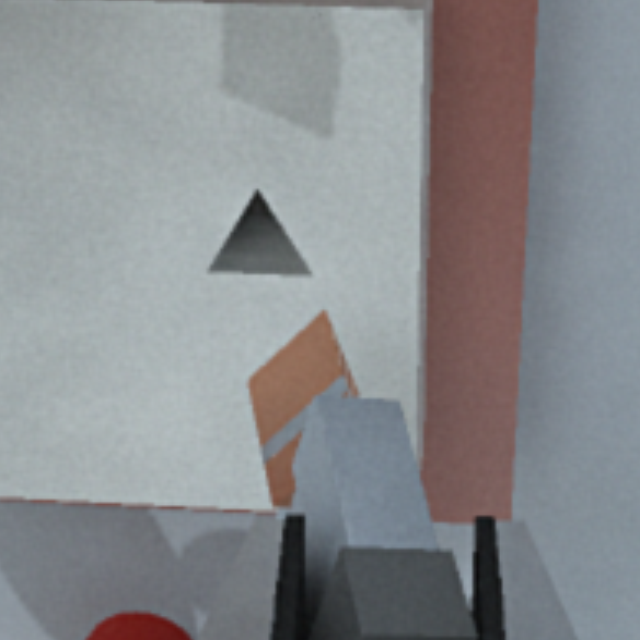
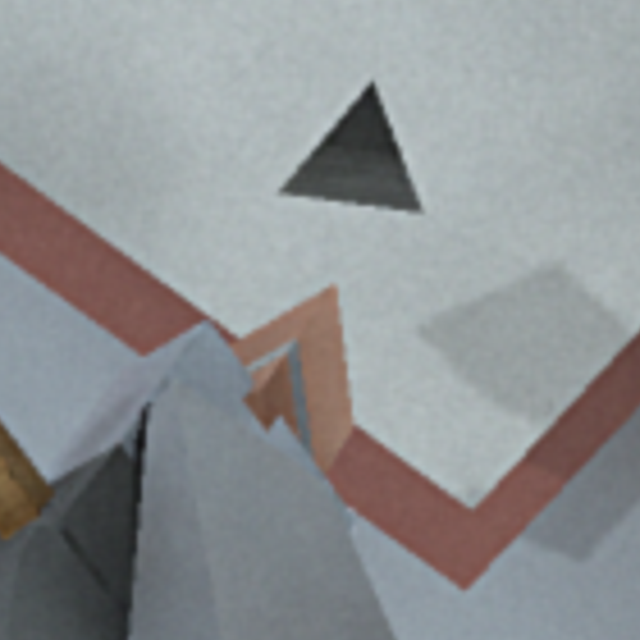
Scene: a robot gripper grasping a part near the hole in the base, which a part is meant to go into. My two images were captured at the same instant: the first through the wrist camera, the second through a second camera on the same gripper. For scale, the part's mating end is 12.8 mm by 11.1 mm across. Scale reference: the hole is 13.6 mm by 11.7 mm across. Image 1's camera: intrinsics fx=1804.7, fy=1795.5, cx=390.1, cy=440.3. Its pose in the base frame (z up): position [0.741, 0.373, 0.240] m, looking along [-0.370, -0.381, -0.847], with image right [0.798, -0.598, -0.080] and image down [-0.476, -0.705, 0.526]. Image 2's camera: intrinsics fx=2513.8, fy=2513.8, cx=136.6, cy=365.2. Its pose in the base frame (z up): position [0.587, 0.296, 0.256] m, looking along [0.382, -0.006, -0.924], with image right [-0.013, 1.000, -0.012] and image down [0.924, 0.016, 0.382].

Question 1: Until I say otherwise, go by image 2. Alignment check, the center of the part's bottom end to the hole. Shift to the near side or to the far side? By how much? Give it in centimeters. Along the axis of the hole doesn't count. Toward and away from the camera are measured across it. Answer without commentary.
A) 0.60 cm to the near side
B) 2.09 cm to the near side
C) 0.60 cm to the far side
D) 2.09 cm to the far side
A
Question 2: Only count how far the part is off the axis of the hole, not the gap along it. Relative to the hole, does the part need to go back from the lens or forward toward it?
Forward toward the lens, 6.0 mm.
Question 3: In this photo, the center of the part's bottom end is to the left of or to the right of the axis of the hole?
Left
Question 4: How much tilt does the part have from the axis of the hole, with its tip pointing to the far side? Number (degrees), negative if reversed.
-1
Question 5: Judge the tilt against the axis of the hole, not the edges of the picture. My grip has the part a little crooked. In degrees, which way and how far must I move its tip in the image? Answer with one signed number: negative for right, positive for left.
20°
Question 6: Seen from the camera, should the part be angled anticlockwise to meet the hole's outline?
Yes
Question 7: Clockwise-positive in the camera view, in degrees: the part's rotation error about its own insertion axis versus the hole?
14°
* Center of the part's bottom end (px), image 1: (309,357)
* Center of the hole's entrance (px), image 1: (259,245)
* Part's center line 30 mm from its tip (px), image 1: (357,556)
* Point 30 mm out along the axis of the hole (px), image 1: (220,364)
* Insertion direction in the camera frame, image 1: [0.08, -0.53, 0.85]
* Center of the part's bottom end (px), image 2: (303,351)
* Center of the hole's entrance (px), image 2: (357,162)
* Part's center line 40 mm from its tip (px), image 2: (131,600)
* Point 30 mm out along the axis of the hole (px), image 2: (384,279)
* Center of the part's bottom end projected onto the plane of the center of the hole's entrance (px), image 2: (288,239)
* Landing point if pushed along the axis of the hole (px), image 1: (335,251)
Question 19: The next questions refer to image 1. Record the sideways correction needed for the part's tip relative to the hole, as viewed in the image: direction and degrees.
Right, 18°
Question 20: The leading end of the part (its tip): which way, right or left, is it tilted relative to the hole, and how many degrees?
Left, 18°
